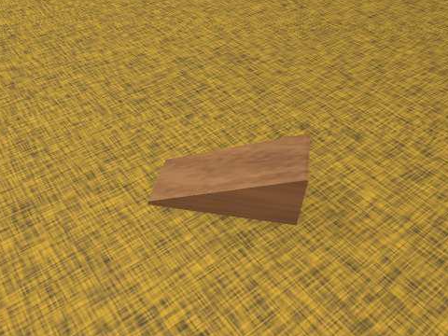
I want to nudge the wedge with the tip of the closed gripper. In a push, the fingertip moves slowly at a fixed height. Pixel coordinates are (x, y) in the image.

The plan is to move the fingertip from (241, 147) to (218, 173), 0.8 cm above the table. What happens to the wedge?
It slides, and turns counterclockwise by about 30° (seen from above).
